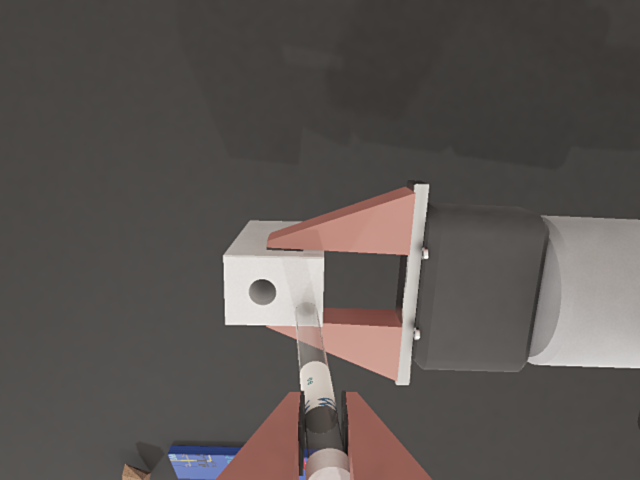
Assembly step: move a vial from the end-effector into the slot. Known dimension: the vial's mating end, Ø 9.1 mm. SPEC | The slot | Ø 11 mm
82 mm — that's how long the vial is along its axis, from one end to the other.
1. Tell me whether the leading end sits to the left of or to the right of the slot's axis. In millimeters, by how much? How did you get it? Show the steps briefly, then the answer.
Leading end at (306, 311), slot at (262, 292)
Gap along the axis ≈ 1.4 mm
Pushed straight in, it lands at (306, 309)
Its miss has a component of 46.4 px right
Scale that way ≈ 2.56 px/mm
Offset = 46.4 / 2.56 = 18.1 mm
Answer: 18.1 mm right
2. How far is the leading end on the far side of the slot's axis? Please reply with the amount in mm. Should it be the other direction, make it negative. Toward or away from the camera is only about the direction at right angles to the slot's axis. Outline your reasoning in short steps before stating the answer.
Leading end at (306, 311), slot at (262, 292)
Gap along the axis ≈ 1.4 mm
Pushed straight in, it lands at (306, 309)
Its miss has a component of 8.5 px to the far side
Scale that way ≈ 2.4 px/mm
Offset = 8.5 / 2.4 = 3.5 mm
Answer: 3.5
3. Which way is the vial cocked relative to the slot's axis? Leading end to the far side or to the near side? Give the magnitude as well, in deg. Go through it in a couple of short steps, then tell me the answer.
Leading end at (306, 311)
50 mm back along its center line: (317, 393)
If it were straight, that would be at (300, 378)
The difference has a component of 12.1 px to the far side
At about 3.13 px/mm, that's 12.1 / 3.13 = 3.9 mm
Its tail end leans asin(3.9 / 50) = 4° that way, so its leading end points to the near side
Answer: 4 degrees to the near side
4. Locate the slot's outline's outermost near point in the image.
(265, 279)
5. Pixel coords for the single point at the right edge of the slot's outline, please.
(276, 295)
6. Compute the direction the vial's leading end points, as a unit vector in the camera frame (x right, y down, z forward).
[-0.09, -0.33, 0.94]
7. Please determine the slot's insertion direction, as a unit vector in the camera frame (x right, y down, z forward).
[0.00, -0.24, 0.97]
